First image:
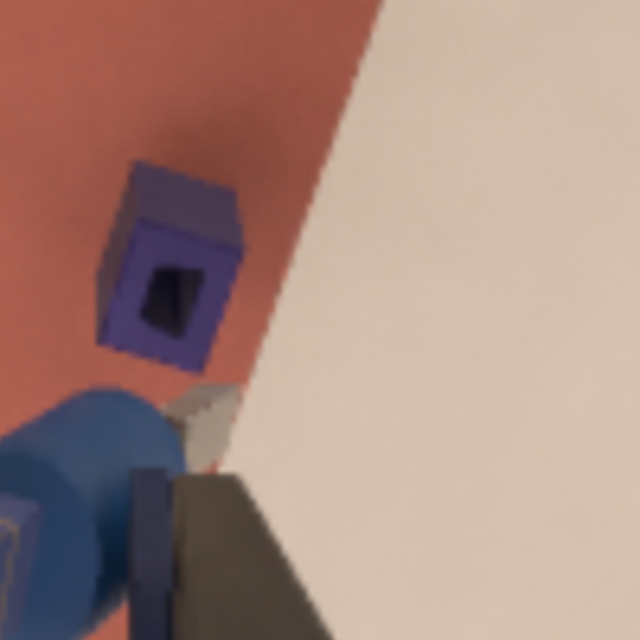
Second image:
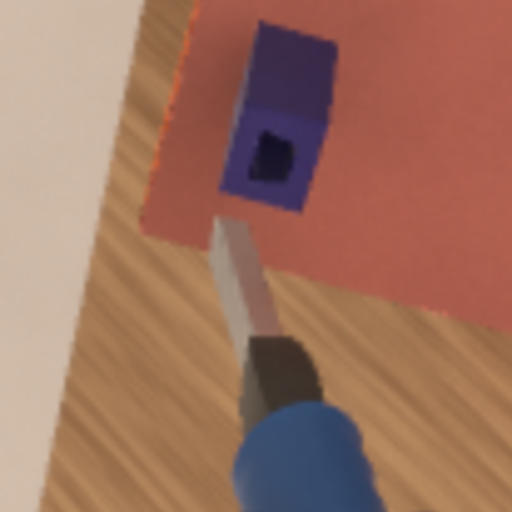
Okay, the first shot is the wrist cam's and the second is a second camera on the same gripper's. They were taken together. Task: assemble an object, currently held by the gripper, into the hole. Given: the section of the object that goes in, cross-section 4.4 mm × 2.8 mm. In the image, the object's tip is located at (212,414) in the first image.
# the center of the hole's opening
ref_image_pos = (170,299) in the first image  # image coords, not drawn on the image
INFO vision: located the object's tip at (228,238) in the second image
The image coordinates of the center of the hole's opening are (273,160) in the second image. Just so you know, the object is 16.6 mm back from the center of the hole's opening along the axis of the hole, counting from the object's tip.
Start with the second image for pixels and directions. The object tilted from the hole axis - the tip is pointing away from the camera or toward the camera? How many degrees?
toward, 5°

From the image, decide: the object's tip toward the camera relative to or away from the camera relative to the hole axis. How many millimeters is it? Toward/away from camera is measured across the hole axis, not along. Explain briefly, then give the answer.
The second image: tip at (228,238), hole at (273,160)
The first image: tip at (212,414), hole at (170,299)
Let g be the gap along the axis, d the offset away from the second image's camera, and s the offset to the right in the second image
s ≈ -2.5 mm
In the second image it looks 6.4 mm out along the axis: 0.48 g + 0.88 d + 0.01 s = 6.4
In the first image it looks 7.0 mm out along the axis: 0.28 g - 0.91 d - 0.29 s = 7.0
Solving: g = 16.6 mm, d = -1.8 mm
Final answer: toward, 1.8 mm

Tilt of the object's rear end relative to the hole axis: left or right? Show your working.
Tip at (228,238)
20 mm back along its center line: (281,410)
If it were straight, that would be at (203,383)
The difference has a component of 81.8 px right
At about 14.19 px/mm, that's 81.8 / 14.19 = 5.8 mm
Its rear end leans asin(5.8 / 20) = 17° that way, so its tip points left
Final answer: right
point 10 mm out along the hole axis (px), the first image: (175,345)
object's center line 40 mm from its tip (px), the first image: (23,552)
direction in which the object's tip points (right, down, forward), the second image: [-0.26, -0.65, 0.71]
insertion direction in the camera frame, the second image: [0.00, -0.56, 0.83]
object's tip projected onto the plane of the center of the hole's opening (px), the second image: (246,136)
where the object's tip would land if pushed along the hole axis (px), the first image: (202,332)

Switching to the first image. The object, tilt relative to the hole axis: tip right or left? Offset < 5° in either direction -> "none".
right

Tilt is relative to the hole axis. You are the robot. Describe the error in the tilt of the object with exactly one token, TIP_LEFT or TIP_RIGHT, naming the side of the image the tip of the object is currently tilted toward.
TIP_RIGHT

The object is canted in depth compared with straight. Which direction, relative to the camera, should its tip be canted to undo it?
Toward the camera

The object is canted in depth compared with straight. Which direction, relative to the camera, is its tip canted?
Away from the camera
